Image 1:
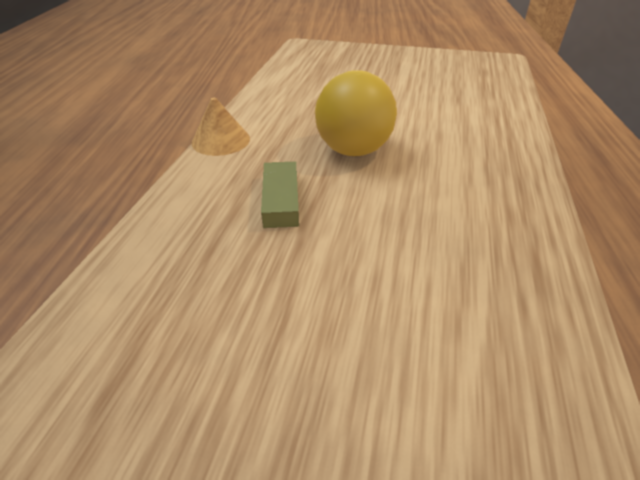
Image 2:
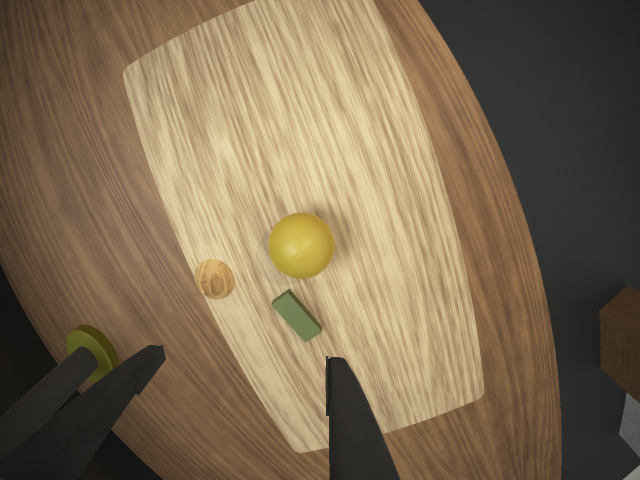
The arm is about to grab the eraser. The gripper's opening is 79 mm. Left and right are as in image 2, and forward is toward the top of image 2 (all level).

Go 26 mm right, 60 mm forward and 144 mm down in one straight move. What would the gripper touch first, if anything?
Nothing
